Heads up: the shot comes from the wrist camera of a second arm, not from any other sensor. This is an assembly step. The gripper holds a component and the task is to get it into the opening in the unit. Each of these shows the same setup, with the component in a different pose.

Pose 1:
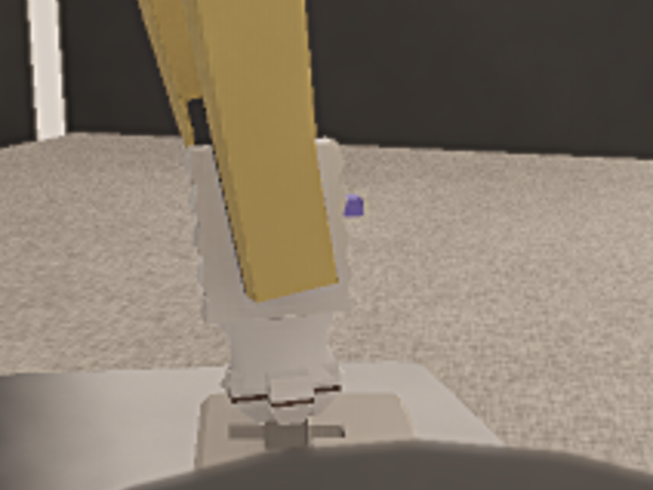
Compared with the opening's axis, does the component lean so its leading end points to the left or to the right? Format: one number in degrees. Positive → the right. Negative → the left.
5

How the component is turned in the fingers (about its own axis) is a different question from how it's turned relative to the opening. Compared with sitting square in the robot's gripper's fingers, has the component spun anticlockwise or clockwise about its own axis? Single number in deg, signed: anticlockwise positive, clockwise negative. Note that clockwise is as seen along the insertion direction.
-6

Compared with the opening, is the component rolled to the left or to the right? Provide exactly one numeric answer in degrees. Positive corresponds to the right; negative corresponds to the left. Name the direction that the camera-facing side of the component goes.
8

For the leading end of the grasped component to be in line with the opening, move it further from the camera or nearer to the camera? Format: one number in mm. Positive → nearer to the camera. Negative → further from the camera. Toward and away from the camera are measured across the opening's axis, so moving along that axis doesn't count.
0

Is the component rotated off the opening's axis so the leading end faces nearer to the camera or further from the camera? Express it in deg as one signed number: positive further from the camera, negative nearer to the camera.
0
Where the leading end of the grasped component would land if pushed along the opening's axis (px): (286, 430)

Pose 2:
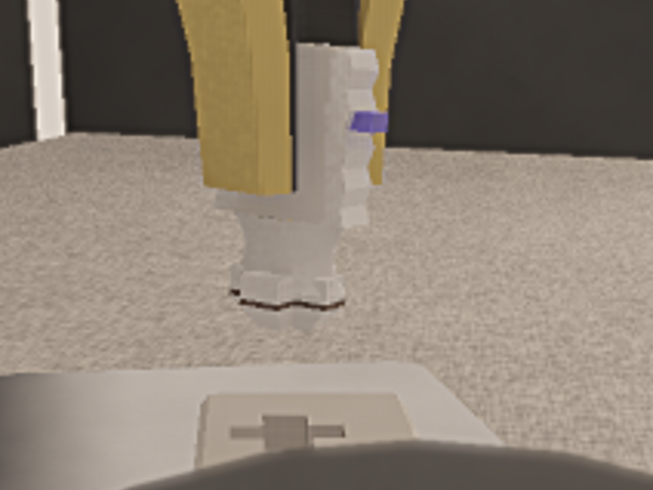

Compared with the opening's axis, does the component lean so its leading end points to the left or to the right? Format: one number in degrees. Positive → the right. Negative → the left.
-3

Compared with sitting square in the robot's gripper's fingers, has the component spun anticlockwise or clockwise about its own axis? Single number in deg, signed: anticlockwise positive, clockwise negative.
15

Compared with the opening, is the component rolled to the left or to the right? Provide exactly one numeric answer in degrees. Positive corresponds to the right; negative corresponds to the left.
-32

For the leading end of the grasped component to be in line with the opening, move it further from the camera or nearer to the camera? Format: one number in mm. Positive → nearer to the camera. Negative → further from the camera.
3

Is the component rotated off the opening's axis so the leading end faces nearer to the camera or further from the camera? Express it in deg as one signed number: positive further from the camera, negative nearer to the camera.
0
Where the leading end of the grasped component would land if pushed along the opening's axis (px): (286, 426)

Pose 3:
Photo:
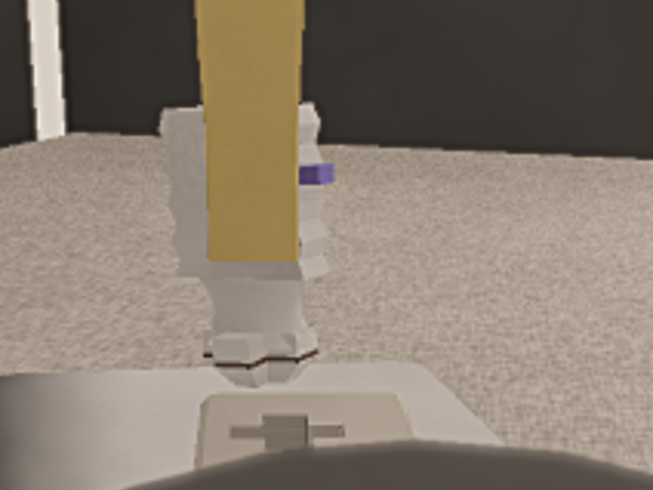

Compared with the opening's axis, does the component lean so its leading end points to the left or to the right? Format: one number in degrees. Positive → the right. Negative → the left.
5

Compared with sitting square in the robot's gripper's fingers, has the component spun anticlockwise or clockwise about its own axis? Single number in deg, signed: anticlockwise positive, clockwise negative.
-31

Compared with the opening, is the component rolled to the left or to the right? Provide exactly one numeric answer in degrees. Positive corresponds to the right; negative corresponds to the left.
-31

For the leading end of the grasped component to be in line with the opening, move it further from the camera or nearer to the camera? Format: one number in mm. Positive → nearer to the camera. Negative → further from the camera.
4

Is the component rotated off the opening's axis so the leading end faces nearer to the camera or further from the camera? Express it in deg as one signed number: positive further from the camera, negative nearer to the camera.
-2
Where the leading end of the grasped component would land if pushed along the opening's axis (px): (263, 424)

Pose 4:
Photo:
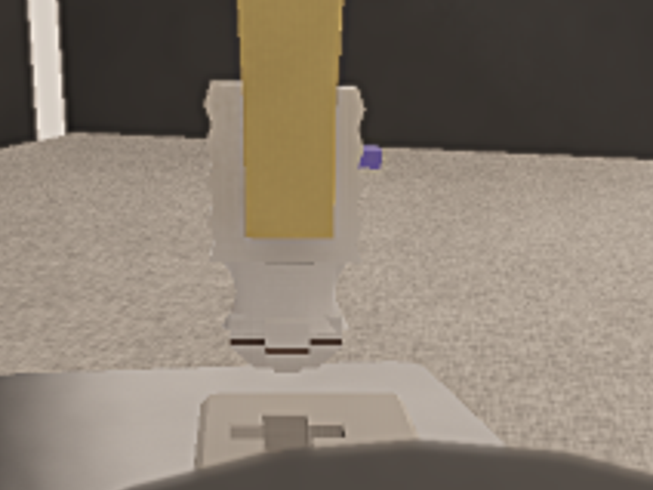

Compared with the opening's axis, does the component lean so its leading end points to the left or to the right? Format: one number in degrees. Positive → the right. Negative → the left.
0

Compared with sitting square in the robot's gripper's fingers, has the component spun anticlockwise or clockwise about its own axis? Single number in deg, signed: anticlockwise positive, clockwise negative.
0

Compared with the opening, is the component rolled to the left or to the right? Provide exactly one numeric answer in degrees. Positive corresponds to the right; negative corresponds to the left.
0

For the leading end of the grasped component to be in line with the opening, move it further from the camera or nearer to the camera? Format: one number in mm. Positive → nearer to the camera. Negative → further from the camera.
0

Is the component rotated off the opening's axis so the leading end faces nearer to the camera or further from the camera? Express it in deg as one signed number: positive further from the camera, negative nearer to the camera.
0
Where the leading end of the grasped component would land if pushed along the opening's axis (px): (286, 430)

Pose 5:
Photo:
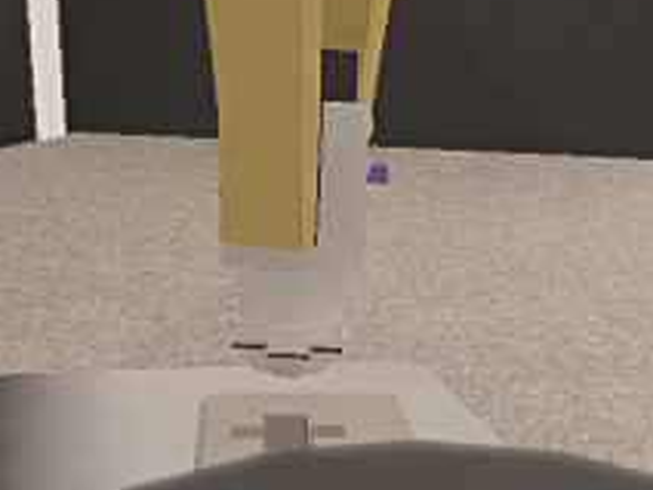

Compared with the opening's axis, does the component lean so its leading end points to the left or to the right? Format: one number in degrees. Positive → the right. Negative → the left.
-3

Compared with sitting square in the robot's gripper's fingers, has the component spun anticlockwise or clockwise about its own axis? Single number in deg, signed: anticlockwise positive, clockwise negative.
22

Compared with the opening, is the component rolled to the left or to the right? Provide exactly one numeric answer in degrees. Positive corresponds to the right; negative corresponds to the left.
-1

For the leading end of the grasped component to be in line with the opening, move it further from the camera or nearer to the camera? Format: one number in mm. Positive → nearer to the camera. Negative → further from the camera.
6

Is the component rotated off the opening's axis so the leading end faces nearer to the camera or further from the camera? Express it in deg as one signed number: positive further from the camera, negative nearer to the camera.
-1
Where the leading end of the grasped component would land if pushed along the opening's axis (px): (286, 422)

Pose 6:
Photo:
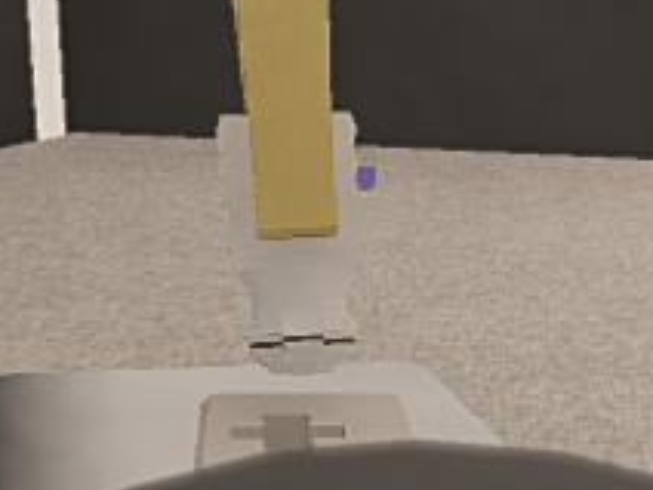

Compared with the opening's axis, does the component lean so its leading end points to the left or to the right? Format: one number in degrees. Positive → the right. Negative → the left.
4

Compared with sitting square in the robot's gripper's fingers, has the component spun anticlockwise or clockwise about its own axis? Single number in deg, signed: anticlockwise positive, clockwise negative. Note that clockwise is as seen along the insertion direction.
0

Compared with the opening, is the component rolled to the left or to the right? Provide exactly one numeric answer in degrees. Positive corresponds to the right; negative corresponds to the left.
0

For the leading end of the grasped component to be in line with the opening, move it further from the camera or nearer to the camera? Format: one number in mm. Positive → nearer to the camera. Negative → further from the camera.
12

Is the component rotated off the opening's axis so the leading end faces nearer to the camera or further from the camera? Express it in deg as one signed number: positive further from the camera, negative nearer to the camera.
-22
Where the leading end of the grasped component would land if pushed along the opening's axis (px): (304, 413)

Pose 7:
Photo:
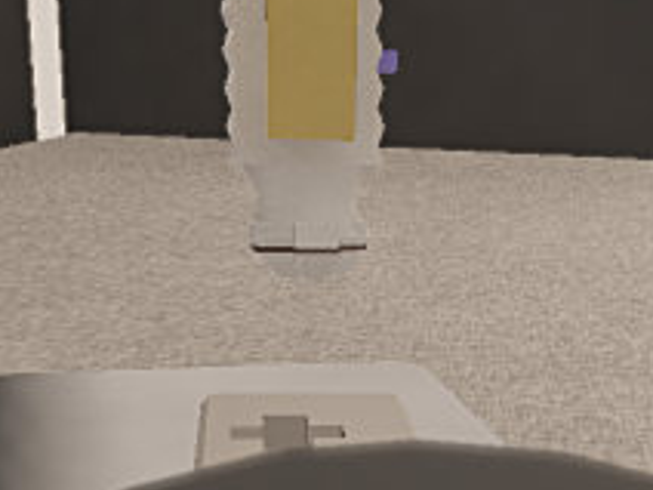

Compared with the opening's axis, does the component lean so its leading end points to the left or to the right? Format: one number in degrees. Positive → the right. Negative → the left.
2

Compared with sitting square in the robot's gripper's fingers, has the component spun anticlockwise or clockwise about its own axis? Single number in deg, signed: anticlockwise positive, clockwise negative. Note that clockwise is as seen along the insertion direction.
7

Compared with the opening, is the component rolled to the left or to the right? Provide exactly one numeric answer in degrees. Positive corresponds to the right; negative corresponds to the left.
7

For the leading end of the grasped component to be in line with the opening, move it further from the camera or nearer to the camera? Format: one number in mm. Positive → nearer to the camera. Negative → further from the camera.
5

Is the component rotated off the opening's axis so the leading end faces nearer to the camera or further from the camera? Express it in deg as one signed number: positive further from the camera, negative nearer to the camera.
-5
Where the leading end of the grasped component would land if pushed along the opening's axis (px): (309, 422)
